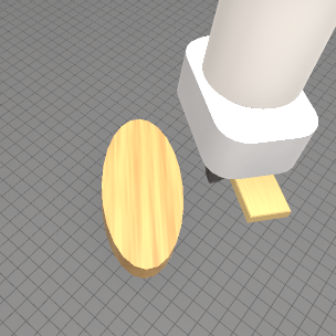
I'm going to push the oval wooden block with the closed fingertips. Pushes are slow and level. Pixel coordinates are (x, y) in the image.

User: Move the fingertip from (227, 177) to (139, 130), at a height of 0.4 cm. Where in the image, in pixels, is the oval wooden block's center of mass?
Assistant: (141, 191)

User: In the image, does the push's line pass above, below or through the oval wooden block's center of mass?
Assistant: Above it

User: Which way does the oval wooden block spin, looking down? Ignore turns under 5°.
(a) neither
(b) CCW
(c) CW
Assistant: b
